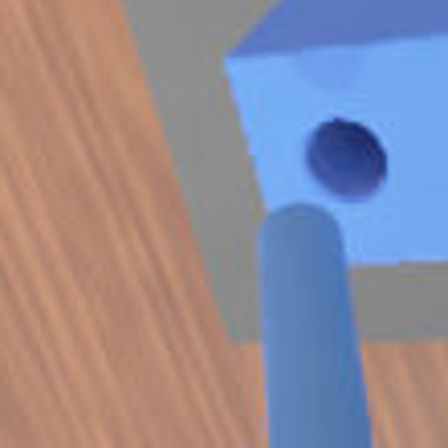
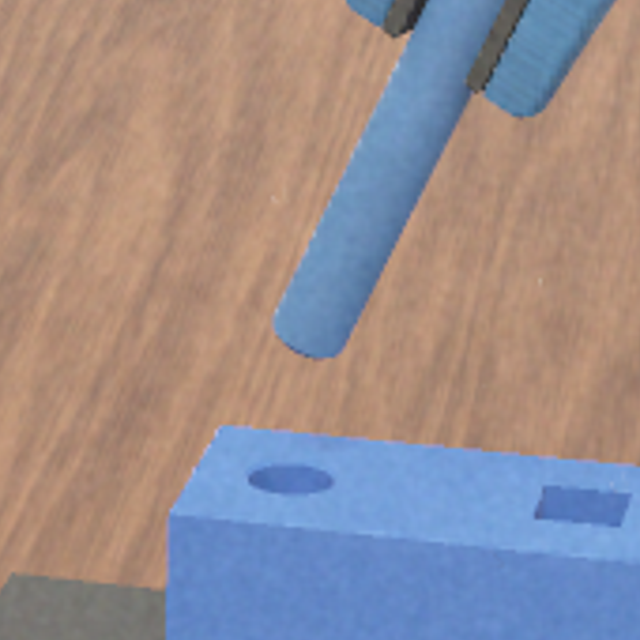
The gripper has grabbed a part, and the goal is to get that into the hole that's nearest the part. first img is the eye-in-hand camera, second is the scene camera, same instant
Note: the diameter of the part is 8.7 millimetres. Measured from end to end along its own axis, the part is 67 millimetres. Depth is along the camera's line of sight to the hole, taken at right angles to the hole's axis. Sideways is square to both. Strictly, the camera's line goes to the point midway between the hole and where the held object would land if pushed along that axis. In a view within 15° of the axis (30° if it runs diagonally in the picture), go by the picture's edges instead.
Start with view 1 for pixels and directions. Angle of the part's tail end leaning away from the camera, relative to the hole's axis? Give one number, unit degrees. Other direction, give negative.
-12
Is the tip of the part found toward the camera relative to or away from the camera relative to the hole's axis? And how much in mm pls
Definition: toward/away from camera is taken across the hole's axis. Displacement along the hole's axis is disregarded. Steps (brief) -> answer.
View 1: tip at [298, 234], hole at [344, 160]
View 2: tip at [304, 339], hole at [291, 476]
Let g be the gap along the axis, d the offset away from view 1's camera, and s the offset to the right in view 1
s ≈ 0.6 mm
In view 1 it looks 8.8 mm out along the axis: 0.56 g + 0.83 d = 8.8
In view 2 it looks 15.3 mm out along the axis: 0.92 g - 0.22 d - 0.32 s = 15.3
Solving: g = 16.7 mm, d = -0.7 mm
So: 0.7 mm toward
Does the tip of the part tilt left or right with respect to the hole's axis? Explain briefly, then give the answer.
Tip at [298, 234]
30 mm back along its center line: [318, 425]
If it were straight, that would be at [177, 407]
The difference has a component of 125.7 px right
At about 11.94 px/mm, that's 125.7 / 11.94 = 10.5 mm
Its tail end leans asin(10.5 / 30) = 20° that way, so its tip points left
So: left
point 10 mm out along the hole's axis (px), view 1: [313, 203]
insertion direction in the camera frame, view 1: [0.40, -0.39, 0.83]
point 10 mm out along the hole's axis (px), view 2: [294, 394]
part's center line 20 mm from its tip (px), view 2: [376, 195]
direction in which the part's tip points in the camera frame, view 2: [-0.30, 0.70, 0.65]
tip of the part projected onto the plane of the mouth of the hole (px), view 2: [298, 477]
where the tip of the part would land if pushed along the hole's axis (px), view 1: [351, 160]
